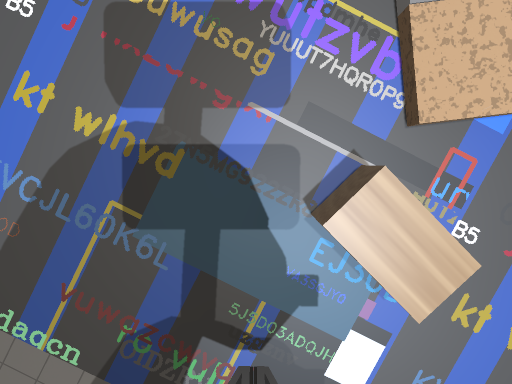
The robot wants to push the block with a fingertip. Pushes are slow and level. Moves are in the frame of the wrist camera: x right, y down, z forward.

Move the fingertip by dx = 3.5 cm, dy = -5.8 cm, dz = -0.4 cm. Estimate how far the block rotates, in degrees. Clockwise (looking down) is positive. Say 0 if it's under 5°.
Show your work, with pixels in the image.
The push goes from [253, 374] to [346, 225].
In the image, it goes mostly up.
The center of mass is at [387, 237]. Projected to the push's height, it's at [391, 239].
The push's line passes left of the center of mass.
Pushing up, left of the center of mass, turns it clockwise.
Answer: 26

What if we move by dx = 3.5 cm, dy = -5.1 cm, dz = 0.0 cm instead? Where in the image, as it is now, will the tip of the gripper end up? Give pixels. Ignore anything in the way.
[343, 243]
